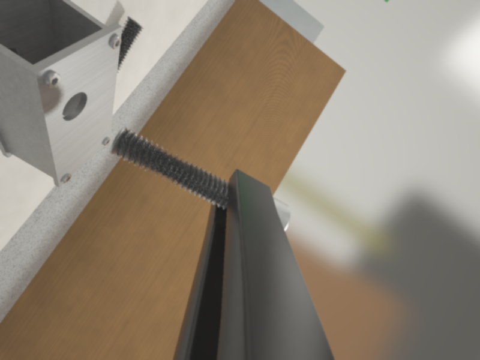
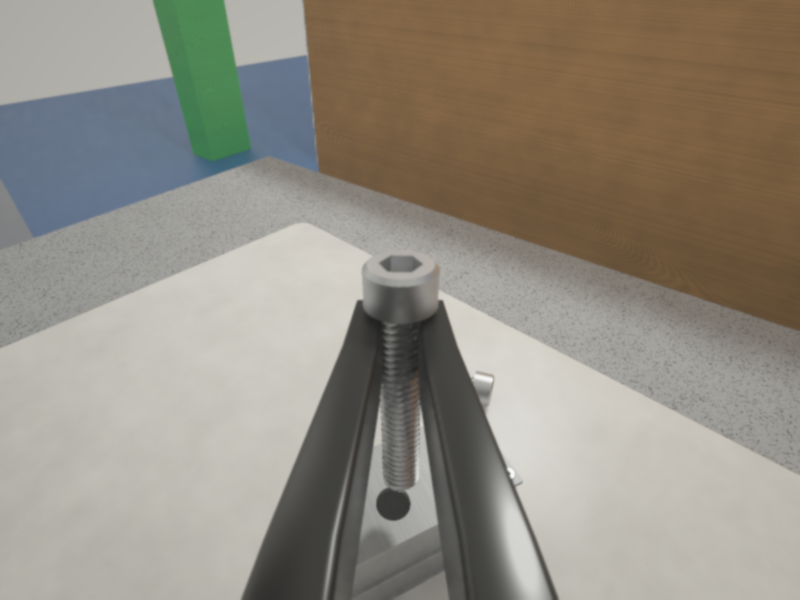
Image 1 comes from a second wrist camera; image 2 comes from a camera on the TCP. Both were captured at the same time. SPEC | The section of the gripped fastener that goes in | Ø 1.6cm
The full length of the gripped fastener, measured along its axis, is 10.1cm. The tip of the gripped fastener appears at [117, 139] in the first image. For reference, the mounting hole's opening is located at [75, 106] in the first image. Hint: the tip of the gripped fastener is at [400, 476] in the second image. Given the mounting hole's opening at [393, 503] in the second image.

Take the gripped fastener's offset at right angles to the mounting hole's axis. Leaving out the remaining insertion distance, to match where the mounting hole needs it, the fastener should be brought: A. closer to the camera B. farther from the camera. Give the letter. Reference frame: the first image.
A
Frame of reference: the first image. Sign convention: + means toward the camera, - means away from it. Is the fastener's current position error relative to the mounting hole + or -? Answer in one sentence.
The error is -.
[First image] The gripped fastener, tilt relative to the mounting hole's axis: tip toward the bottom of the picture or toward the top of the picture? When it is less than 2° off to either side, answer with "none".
down
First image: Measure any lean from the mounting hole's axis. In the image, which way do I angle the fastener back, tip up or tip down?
Tip up
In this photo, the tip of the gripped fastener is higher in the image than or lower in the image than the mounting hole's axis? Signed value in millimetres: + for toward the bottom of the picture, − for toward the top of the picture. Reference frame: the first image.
+3
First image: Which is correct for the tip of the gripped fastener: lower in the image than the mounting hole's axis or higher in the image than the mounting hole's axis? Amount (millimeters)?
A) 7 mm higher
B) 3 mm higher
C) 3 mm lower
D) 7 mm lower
C
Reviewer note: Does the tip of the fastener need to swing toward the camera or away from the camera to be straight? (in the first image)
The tip needs to swing 6° away from the camera.
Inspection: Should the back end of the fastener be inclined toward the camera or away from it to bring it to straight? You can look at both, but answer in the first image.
The back end should be inclined 6° toward the camera.
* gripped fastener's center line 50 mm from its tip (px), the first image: [204, 184]
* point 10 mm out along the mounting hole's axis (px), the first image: [94, 118]
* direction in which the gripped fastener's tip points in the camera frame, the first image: [-0.85, -0.46, -0.27]
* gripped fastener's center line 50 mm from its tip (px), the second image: [400, 388]
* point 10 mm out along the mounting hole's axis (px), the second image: [393, 492]
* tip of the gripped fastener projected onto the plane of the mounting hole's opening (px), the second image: [399, 504]
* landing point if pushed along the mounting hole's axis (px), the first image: [72, 111]
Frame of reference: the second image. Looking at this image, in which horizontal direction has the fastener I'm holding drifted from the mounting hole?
To the right.
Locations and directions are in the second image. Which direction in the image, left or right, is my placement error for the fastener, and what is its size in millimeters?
Right, 3 mm
